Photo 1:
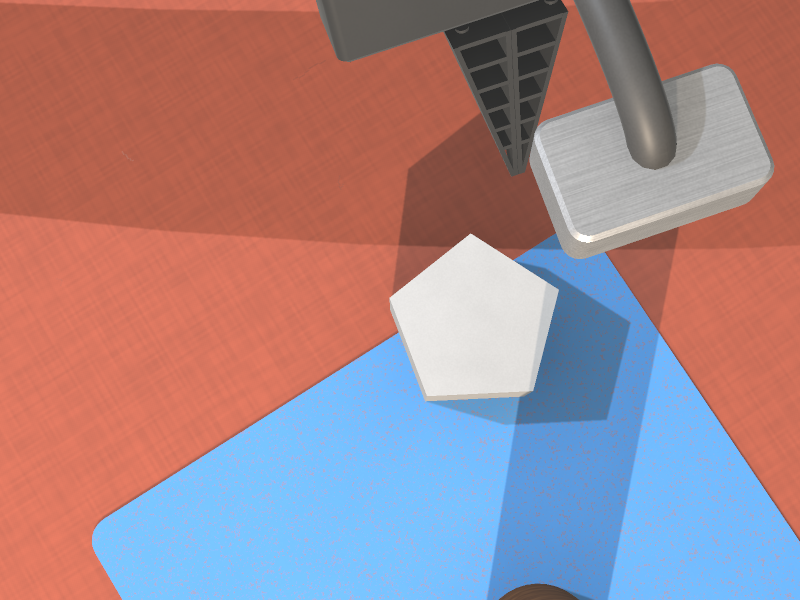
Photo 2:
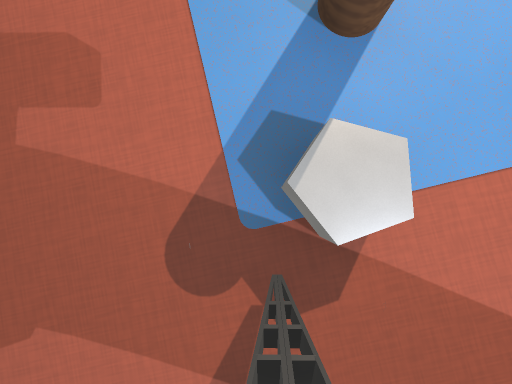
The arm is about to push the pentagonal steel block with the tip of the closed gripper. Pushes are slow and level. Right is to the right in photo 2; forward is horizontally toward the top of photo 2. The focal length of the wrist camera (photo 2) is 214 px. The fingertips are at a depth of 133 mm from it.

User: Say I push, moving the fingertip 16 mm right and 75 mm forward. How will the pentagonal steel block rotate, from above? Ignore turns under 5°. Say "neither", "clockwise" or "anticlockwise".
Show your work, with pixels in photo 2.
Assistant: The push goes from [276, 278] to [301, 159].
In photo 2, it goes mostly up.
The center of mass is at [342, 183].
The push's line passes left of the center of mass.
Pushing up, left of the center of mass, turns it clockwise.
Answer: clockwise

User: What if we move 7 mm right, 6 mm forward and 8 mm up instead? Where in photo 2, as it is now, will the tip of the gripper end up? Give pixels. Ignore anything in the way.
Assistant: [289, 272]

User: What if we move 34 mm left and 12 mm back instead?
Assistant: [222, 296]

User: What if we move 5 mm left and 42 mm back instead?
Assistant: [269, 348]
